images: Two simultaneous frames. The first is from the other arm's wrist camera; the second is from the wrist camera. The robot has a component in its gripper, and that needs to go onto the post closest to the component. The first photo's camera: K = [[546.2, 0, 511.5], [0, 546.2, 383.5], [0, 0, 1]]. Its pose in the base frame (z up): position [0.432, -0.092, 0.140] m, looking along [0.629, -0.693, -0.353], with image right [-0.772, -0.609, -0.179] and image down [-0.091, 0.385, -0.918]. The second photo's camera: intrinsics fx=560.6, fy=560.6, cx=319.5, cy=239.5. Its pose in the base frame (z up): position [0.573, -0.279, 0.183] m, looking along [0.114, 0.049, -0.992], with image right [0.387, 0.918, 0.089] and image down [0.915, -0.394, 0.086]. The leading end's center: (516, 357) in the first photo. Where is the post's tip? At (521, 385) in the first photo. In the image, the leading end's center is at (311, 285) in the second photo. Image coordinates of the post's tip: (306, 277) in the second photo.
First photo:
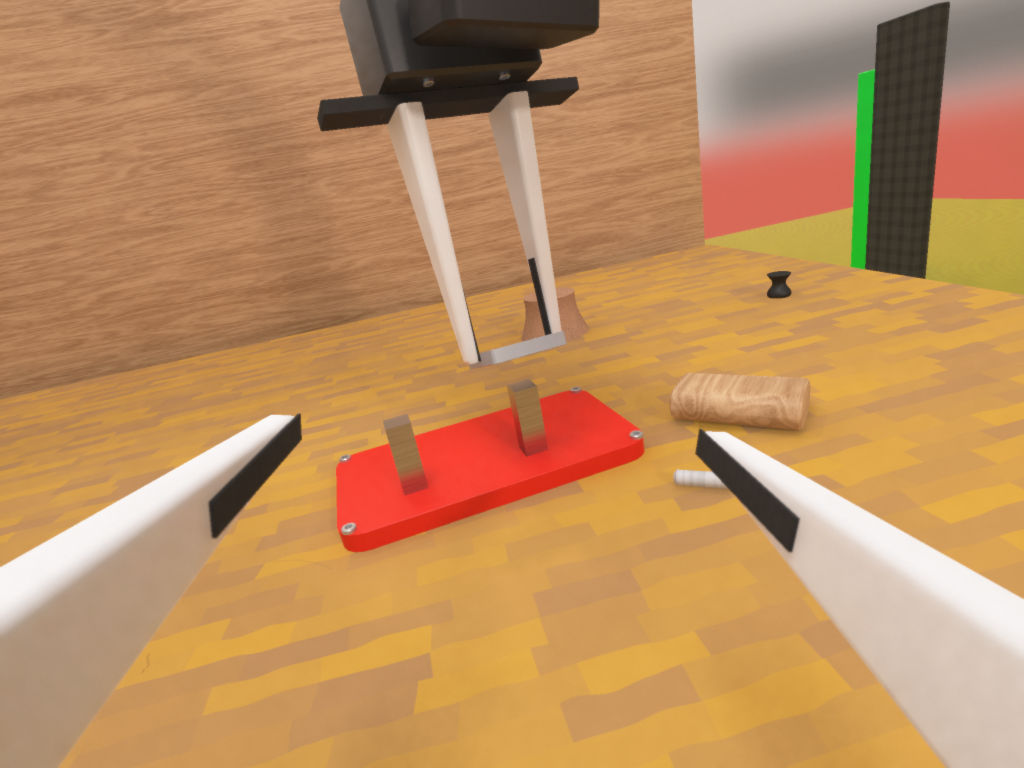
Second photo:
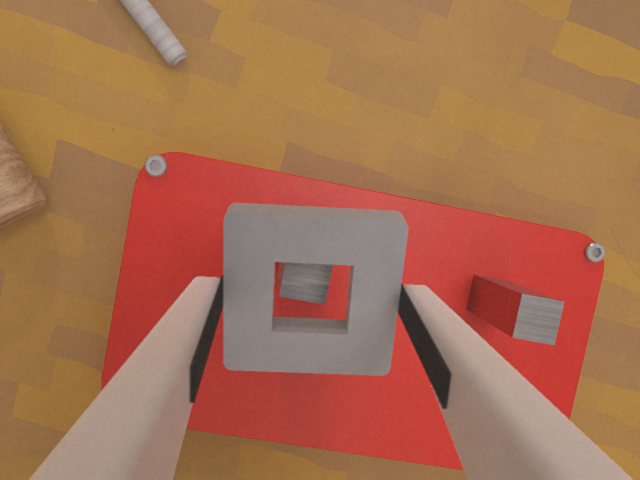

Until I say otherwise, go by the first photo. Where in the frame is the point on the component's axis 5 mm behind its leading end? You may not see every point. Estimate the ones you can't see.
(513, 347)
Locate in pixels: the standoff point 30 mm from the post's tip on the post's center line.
(510, 326)
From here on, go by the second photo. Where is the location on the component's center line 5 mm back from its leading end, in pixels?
(311, 296)
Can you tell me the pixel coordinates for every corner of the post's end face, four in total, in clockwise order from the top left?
(288, 250), (334, 258), (325, 304), (279, 296)
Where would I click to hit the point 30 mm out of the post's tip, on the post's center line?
(316, 300)
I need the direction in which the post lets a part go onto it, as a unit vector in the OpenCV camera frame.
[-0.09, -0.09, 0.99]
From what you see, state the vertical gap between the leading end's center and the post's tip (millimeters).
15 mm
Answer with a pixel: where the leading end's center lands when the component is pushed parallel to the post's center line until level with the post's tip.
(307, 275)
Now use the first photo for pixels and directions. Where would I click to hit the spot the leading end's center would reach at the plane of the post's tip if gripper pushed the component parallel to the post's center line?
(522, 385)
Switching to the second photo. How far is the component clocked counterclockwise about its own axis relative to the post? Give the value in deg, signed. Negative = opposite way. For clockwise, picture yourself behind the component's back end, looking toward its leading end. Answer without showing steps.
+8.5
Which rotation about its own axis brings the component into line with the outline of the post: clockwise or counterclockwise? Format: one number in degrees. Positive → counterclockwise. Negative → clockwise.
-8.5
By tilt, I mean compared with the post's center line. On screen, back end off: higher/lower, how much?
Lower, 16.8°
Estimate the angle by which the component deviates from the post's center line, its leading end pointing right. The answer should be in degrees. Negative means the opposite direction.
+3.2
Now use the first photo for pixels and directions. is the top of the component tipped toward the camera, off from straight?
no
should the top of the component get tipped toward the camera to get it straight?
yes
